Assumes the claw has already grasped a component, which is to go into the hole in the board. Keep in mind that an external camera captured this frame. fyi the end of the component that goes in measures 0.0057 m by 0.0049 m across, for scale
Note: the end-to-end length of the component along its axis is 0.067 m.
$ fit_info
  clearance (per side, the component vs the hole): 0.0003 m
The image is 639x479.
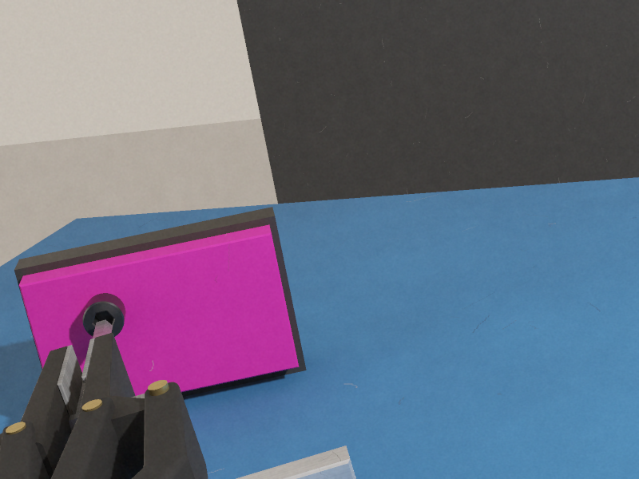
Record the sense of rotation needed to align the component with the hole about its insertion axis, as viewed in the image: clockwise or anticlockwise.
clockwise
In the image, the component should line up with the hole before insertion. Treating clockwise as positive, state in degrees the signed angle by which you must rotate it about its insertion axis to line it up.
+5°
